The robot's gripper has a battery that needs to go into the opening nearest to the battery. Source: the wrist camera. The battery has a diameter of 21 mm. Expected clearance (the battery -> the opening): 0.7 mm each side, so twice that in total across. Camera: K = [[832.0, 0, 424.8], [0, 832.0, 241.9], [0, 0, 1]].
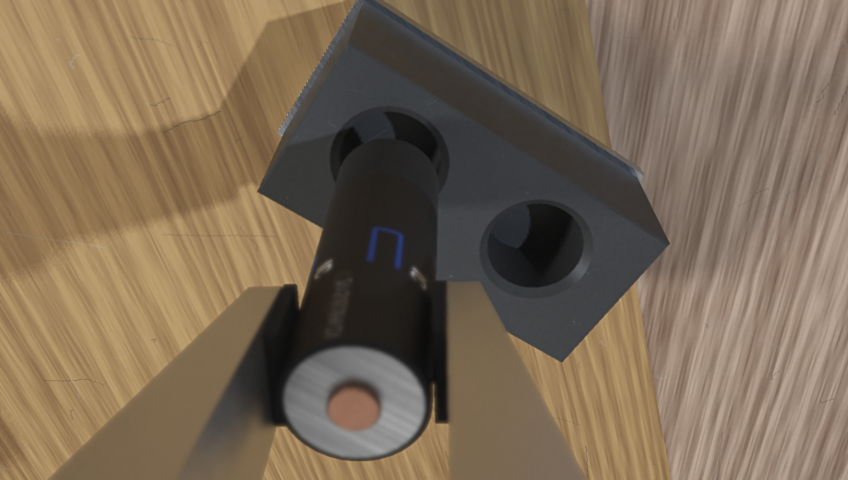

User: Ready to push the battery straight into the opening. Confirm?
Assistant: No. Shift the battery 0.6 mm to the near side. Then guide it straight in.
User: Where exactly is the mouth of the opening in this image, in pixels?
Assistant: [389, 163]
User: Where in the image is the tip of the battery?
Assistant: [388, 184]
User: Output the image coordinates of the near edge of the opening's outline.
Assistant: [396, 115]
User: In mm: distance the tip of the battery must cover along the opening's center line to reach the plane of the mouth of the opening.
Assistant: 9.9 mm
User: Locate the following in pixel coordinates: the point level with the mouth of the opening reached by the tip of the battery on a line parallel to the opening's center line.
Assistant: [390, 165]
